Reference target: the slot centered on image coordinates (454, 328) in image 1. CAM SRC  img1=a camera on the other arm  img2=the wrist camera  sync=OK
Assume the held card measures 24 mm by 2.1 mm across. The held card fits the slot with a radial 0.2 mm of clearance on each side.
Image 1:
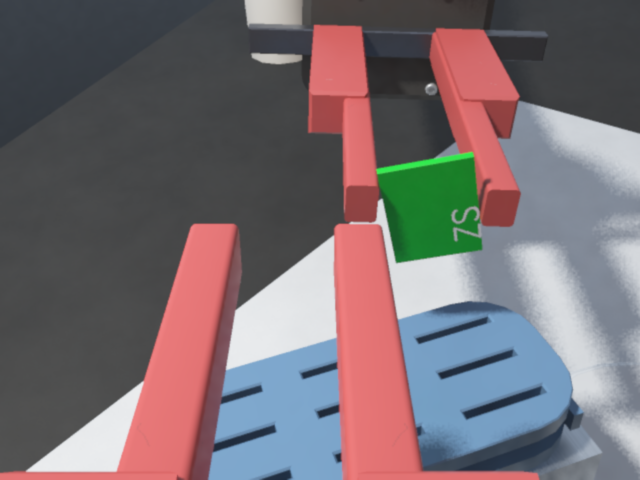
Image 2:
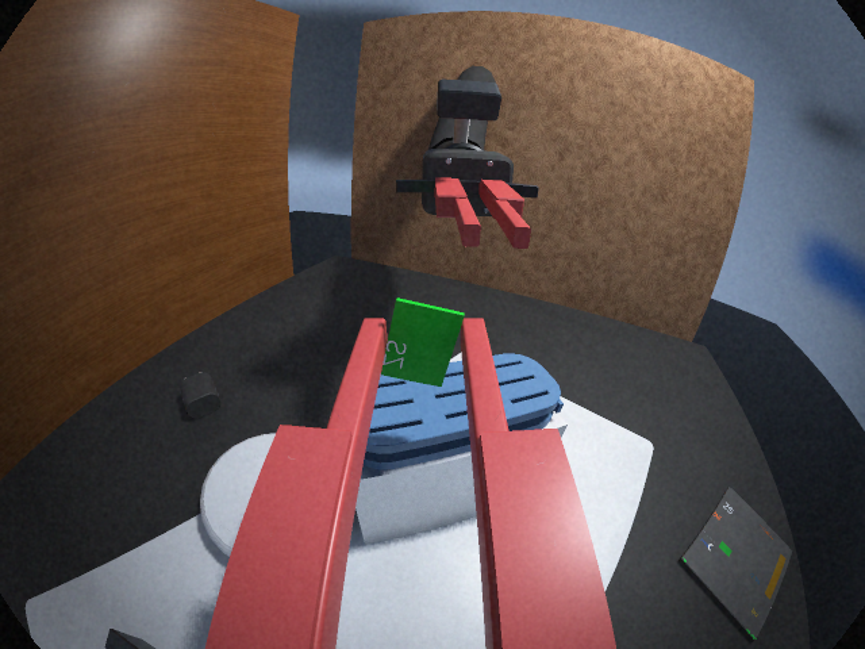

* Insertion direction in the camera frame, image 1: [0.07, 0.79, 0.61]
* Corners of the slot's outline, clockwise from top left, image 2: [368, 428], [420, 419], [422, 423], [369, 432]
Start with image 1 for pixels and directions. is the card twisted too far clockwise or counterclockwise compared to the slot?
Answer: clockwise
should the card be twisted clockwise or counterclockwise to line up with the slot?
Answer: counterclockwise
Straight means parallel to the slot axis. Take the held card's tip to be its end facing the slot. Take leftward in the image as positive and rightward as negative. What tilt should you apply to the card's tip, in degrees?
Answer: 8°
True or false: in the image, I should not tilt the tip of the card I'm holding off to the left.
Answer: False
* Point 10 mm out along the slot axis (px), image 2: [395, 410]
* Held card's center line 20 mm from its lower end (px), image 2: [422, 336]
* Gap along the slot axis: 28.7 mm
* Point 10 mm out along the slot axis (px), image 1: [456, 304]
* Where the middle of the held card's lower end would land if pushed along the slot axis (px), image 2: [409, 428]
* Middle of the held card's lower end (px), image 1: [438, 254]
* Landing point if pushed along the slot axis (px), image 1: [434, 327]
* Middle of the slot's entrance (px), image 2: [395, 425]
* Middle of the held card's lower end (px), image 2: [411, 379]
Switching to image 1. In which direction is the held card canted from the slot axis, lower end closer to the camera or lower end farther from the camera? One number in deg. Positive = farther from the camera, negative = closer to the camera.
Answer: 5
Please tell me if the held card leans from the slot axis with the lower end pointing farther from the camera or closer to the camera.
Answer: Farther
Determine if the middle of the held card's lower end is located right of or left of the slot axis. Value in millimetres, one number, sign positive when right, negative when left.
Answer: -6.1
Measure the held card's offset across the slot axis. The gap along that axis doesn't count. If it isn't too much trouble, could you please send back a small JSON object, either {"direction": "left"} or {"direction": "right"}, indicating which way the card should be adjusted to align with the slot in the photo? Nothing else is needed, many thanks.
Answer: {"direction": "right"}
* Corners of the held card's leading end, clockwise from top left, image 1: [395, 258], [481, 245], [482, 250], [395, 264]
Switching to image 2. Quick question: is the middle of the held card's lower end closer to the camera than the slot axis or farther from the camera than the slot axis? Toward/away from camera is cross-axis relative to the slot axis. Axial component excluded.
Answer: Closer
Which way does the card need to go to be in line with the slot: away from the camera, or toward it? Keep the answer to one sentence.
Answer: It needs to go away from the camera.
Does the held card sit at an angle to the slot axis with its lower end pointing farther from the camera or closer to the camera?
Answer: Closer
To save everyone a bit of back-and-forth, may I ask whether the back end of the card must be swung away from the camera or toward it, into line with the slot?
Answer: Toward
